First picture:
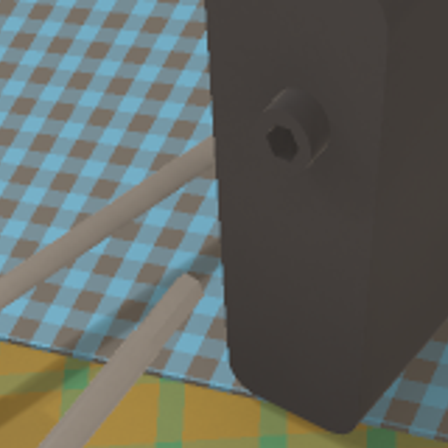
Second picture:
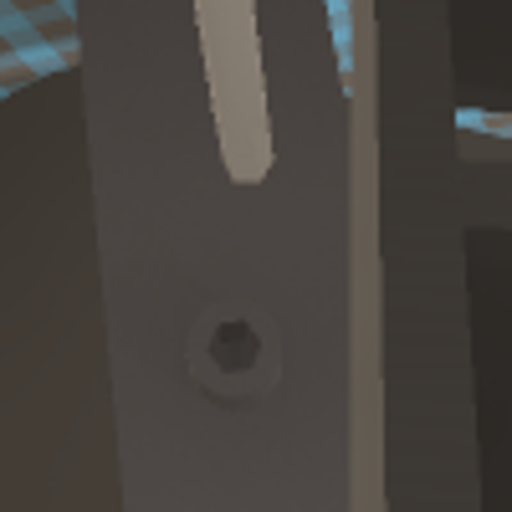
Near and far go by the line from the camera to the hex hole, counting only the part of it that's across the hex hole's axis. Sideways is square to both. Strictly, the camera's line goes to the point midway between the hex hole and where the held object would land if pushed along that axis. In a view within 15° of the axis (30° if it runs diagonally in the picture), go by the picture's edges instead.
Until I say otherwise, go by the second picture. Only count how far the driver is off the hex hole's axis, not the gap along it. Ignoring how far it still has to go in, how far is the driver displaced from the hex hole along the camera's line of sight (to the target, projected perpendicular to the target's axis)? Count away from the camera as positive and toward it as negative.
+10 mm
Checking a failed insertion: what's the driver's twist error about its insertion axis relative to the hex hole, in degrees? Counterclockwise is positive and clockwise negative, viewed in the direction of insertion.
-11.1°
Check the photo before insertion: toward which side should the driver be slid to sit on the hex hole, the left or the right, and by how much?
The left, 2 mm
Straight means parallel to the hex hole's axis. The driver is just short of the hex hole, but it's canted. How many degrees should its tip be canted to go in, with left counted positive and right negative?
+2.6°
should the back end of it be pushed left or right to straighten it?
right
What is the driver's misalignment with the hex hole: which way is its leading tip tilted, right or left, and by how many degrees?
Right, 2.6 degrees
